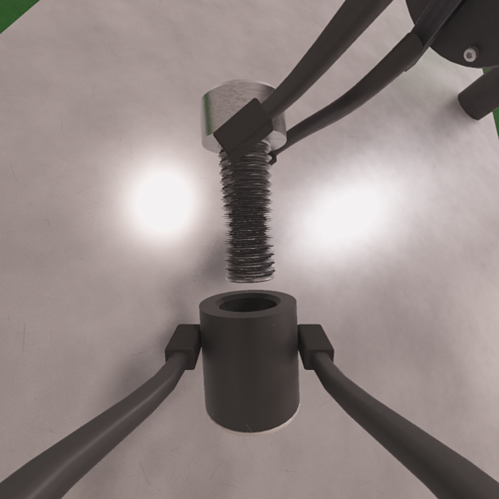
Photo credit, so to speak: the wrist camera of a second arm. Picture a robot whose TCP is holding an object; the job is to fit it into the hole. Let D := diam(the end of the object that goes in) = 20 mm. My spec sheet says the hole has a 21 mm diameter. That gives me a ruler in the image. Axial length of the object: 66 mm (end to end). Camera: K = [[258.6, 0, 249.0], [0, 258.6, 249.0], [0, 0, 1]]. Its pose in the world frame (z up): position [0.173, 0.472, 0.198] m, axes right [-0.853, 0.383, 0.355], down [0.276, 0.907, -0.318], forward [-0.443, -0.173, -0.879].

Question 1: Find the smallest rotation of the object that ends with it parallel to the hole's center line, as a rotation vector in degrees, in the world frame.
[0, 0, 0]
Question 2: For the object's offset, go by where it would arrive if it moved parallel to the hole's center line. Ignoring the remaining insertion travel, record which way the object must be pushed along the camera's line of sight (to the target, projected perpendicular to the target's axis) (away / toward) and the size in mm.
Toward, 6.3 mm
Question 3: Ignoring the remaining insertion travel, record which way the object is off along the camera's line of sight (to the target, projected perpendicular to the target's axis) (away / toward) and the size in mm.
Away, 6.3 mm
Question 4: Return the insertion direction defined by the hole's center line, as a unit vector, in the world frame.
[0.20, 0.91, -0.37]
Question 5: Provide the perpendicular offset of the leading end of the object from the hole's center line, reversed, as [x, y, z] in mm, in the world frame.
[4.1, 1.1, 4.9]
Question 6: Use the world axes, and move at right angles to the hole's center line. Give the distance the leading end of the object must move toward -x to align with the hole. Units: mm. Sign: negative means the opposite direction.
-4.1
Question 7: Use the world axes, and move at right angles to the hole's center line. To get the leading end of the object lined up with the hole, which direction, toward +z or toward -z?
+z
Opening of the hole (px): (247, 301)
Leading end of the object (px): (250, 278)
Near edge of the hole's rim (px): (247, 310)
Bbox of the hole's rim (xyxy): [218, 293, 276, 310]
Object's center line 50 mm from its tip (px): (244, 144)
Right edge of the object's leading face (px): (273, 277)
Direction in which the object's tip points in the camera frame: [0.05, 1.00, 0.08]
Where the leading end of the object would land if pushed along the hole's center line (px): (251, 296)
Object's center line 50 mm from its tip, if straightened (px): (244, 144)
